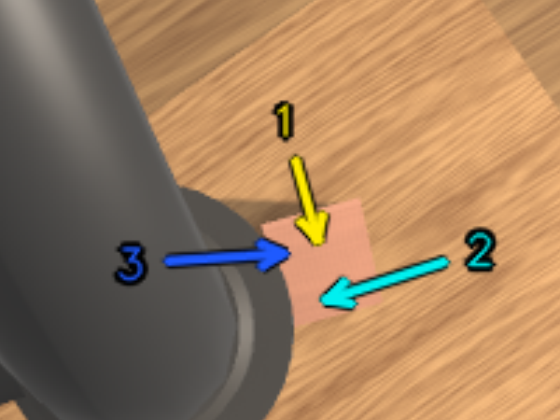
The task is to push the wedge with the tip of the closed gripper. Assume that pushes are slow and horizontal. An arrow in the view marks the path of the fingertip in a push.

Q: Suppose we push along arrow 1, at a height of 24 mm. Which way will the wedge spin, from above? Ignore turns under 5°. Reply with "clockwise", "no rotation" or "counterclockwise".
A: no rotation
